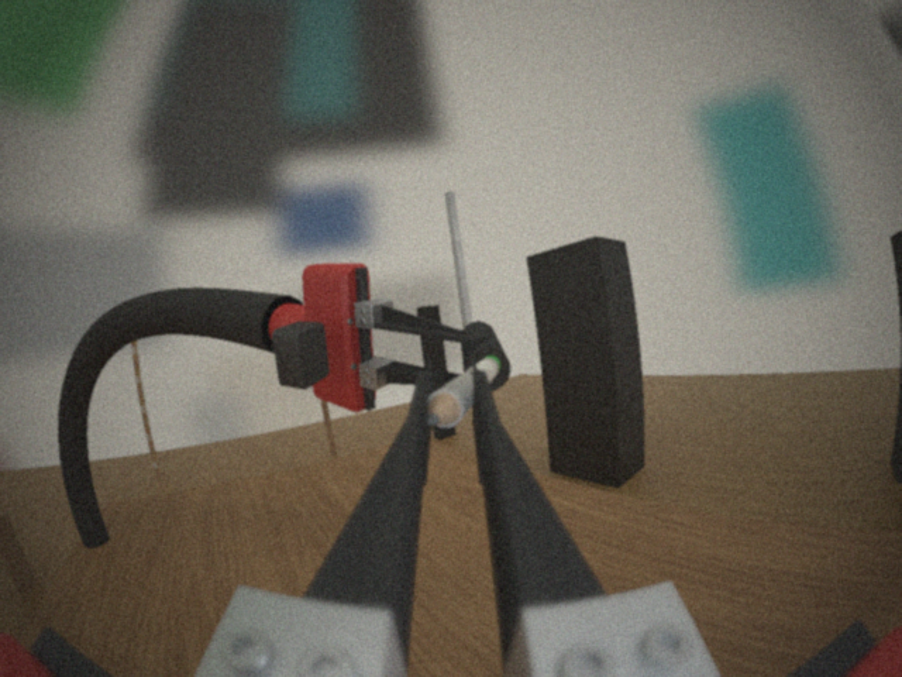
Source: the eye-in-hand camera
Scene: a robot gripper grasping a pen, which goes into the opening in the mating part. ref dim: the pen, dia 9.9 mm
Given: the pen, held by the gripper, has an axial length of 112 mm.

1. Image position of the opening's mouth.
(487, 370)

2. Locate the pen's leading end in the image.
(491, 365)

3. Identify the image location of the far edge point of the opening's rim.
(491, 382)

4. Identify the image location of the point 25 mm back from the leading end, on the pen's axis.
(484, 371)

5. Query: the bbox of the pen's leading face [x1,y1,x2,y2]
[484, 357, 498, 372]

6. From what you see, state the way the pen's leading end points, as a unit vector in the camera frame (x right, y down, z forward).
[0.23, -0.04, 0.97]

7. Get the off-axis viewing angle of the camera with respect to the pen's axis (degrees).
10

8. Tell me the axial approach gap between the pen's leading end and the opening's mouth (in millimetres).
16.5

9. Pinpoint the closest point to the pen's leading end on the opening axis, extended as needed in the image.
(490, 381)

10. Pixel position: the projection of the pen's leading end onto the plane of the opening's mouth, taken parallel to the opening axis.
(488, 355)

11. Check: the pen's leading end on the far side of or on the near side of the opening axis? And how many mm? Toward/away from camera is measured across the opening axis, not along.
8.2 mm to the near side

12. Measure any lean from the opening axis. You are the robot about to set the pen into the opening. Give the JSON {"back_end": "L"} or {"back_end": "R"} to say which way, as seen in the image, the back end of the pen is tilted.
{"back_end": "L"}

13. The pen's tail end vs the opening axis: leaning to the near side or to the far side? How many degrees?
16° to the near side

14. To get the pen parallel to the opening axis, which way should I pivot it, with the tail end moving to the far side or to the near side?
far side
